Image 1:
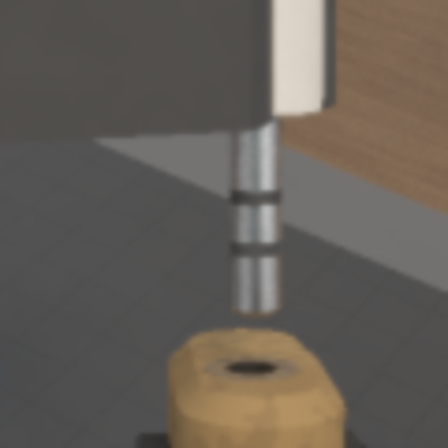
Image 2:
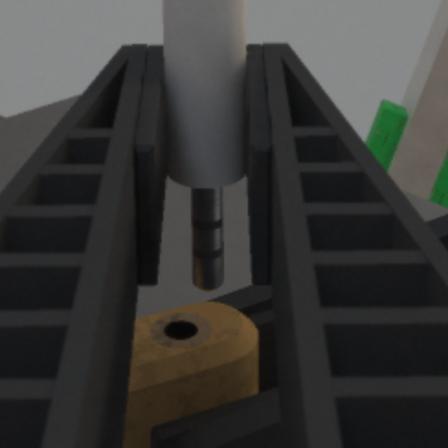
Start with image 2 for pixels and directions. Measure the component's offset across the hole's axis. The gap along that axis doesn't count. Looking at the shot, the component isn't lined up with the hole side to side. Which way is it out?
Right

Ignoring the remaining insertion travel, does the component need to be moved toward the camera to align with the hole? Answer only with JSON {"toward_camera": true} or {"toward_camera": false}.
{"toward_camera": true}

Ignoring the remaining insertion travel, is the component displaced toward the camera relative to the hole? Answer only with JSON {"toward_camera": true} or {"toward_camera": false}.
{"toward_camera": false}
